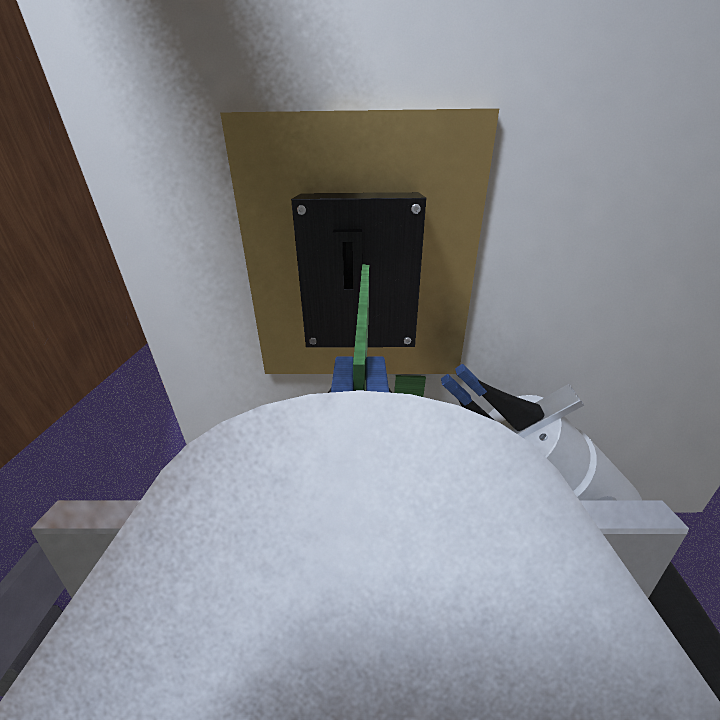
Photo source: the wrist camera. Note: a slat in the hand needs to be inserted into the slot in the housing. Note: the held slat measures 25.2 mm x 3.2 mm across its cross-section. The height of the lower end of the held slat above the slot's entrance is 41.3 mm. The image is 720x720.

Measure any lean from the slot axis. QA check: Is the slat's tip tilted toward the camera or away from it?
The tip is tilted 5° toward the camera.
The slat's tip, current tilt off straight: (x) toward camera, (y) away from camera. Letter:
x
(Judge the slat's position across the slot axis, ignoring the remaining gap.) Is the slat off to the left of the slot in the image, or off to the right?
It's off to the right.
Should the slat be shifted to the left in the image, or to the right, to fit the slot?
It should be shifted to the left.
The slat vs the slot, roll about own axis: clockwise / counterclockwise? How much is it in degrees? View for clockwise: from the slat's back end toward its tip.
clockwise, 1 deg
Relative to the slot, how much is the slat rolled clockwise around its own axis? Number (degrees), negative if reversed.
1
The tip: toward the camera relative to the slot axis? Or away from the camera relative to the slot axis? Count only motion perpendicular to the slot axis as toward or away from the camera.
toward
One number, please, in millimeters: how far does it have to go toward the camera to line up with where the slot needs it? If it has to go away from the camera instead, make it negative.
-1.0 mm
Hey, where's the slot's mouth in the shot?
(348, 266)
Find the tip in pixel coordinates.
(365, 290)
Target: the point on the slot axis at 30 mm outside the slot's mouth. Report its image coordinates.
(345, 283)
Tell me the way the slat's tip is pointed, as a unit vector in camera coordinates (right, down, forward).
[0.04, -0.58, 0.82]
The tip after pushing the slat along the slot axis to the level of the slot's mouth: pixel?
(365, 266)
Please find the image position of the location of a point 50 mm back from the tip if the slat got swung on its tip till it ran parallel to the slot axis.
(365, 337)
